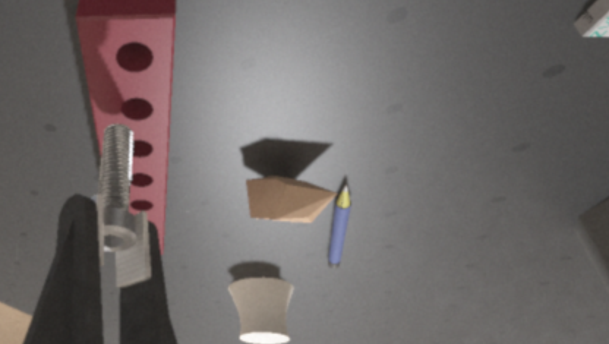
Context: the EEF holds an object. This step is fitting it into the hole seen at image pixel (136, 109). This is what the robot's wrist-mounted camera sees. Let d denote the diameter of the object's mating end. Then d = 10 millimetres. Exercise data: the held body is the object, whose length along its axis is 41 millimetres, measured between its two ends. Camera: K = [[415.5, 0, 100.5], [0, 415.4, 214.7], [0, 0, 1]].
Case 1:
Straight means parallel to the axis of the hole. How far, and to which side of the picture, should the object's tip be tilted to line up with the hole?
2° to the right

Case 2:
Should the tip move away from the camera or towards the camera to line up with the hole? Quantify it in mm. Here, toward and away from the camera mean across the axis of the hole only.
Towards, 5.4 mm

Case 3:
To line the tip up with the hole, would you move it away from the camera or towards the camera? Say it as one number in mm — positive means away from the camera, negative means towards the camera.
-5.4

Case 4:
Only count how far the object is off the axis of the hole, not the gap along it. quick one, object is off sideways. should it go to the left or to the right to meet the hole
to the right

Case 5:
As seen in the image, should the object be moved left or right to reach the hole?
Right

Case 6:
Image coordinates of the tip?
(118, 132)

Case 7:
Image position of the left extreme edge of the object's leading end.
(104, 131)

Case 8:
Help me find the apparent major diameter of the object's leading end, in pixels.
28 px

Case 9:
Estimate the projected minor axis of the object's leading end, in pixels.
19 px

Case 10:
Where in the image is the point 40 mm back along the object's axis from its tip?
(110, 238)

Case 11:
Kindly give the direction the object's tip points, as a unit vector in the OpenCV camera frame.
[0.08, -0.86, 0.50]

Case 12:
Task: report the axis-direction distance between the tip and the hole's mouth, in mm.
5.9 mm

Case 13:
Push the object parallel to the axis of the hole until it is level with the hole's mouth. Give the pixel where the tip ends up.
(119, 119)

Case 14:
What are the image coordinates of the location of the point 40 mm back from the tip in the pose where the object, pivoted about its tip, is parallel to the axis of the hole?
(106, 239)
